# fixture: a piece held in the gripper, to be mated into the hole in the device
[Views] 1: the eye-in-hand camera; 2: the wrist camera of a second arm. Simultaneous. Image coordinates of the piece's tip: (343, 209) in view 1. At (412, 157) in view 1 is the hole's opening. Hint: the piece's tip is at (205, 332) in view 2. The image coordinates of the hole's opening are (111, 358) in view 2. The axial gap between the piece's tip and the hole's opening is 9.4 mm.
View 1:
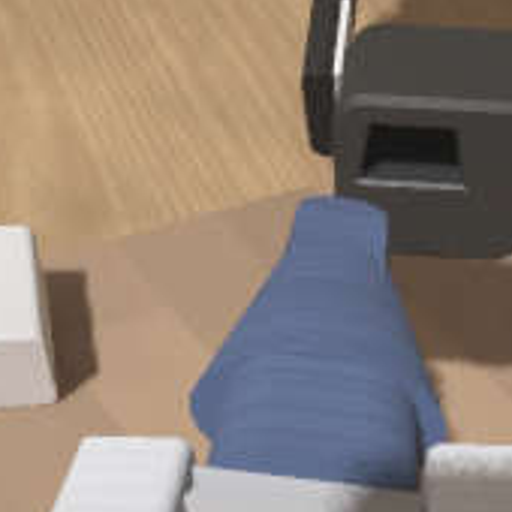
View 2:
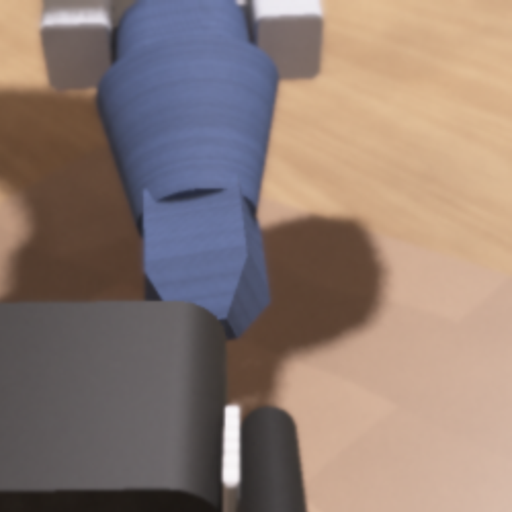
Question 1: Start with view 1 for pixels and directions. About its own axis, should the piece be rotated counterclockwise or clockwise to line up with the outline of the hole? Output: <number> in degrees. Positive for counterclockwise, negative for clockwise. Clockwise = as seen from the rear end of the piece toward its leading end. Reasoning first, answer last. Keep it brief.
Across its leading end, its midline runs from (320, 205) to (366, 213)
Matched to the hole, that would run from (320, 209) to (366, 210)
So it's rolled about 8° clockwise
Answer: 8
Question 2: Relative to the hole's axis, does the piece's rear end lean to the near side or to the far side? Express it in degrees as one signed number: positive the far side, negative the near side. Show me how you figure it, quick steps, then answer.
Leading end at (343, 209)
50 mm back along its center line: (321, 409)
If it were straight, that would be at (294, 442)
The difference has a component of 34.4 px to the near side
At about 6.18 px/mm, that's 34.4 / 6.18 = 5.6 mm
Its rear end leans asin(5.6 / 50) = 6° that way, so its leading end points to the far side
Answer: -6
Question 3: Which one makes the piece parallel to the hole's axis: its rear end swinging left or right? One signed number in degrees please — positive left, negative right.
3
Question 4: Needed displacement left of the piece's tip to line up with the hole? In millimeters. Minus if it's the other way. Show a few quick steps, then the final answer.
Leading end at (343, 209), hole at (412, 157)
Gap along the axis ≈ 9.4 mm
Pushed straight in, it lands at (349, 178)
Its miss has a component of 57.9 px left
Scale that way ≈ 6.3 px/mm
Offset = 57.9 / 6.3 = 9.2 mm
Answer: -9.2
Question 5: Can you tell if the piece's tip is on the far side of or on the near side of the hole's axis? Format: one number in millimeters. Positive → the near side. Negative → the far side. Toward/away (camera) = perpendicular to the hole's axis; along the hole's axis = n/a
-5.5
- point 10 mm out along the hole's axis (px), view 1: (407, 191)
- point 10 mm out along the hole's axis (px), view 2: (119, 303)
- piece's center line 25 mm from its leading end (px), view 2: (195, 203)
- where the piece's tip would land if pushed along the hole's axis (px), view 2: (203, 384)
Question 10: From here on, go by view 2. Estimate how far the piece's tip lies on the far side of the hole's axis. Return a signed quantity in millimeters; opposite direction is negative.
2.6
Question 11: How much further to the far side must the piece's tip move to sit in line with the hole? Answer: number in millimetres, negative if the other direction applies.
-2.6
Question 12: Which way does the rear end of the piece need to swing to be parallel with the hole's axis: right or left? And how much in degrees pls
5° right
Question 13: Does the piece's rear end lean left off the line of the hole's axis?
yes
